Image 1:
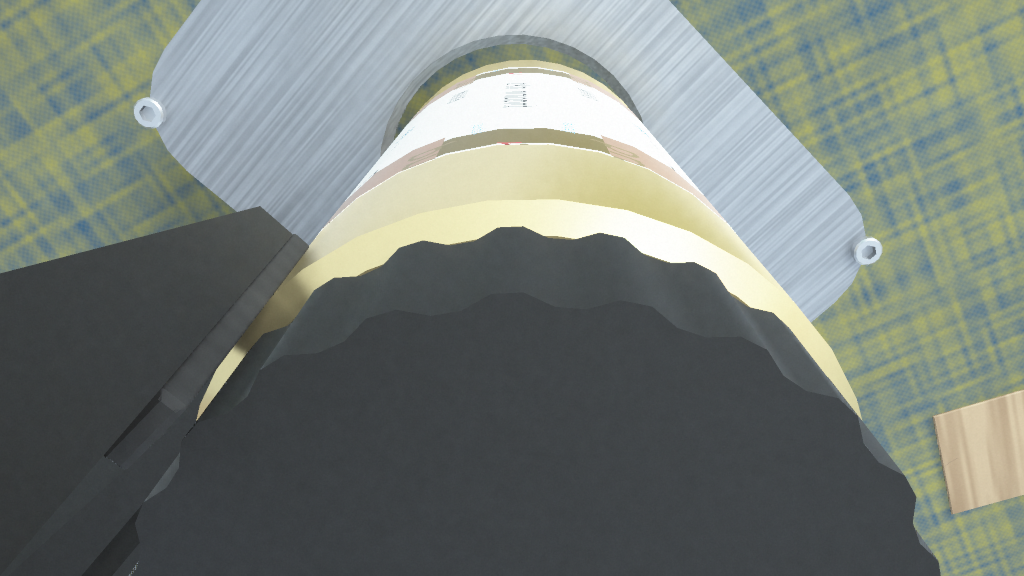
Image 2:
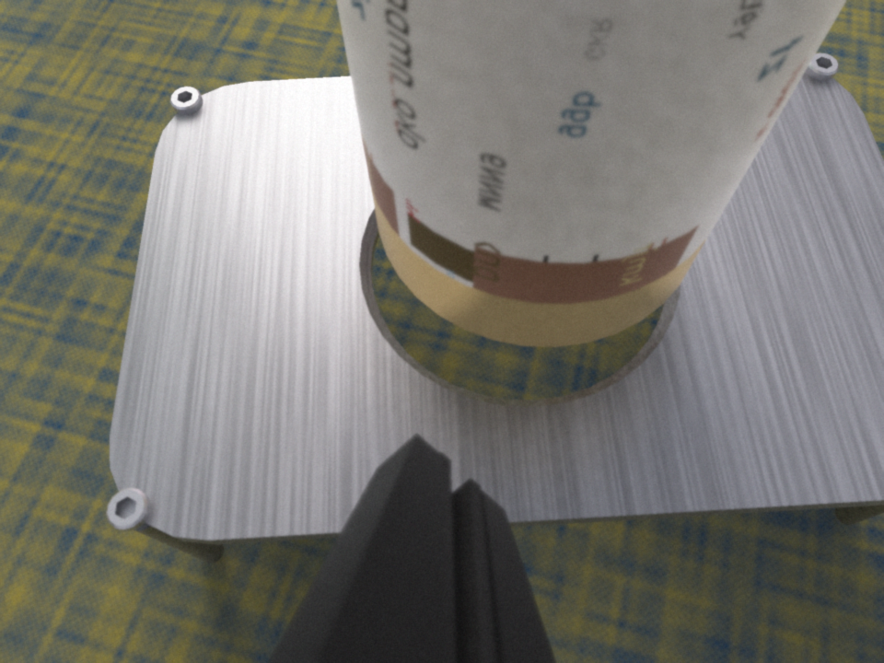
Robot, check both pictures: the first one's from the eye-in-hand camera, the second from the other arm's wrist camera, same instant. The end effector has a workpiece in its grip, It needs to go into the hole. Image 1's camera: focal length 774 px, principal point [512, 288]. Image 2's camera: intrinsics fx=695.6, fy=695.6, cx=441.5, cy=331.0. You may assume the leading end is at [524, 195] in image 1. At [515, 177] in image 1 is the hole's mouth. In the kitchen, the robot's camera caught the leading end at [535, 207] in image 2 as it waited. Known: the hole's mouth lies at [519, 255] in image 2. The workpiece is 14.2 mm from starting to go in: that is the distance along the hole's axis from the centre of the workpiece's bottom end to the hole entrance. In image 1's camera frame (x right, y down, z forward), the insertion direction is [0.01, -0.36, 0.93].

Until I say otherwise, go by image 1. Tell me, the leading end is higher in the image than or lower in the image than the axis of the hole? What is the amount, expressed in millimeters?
Lower, 0.7 mm
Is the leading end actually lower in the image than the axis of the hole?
Yes
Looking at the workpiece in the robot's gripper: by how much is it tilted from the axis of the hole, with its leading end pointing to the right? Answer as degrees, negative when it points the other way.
0
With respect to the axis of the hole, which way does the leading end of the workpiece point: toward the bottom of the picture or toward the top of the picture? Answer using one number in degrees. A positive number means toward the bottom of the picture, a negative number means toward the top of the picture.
0
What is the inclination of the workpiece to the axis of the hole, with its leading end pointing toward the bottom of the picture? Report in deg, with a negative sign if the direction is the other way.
0
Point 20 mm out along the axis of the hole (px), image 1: [515, 200]
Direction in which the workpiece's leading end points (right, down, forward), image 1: [0.01, -0.37, 0.93]
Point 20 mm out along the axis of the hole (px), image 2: [528, 191]
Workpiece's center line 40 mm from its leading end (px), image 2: [568, 14]
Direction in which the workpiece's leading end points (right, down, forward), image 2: [0.02, 0.43, 0.90]
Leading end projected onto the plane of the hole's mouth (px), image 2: [528, 251]
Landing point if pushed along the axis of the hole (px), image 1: [523, 180]
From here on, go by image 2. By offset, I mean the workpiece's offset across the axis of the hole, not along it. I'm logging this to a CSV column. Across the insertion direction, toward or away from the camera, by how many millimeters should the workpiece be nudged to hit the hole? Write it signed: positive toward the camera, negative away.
1.3
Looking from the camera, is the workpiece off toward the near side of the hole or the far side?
Far side
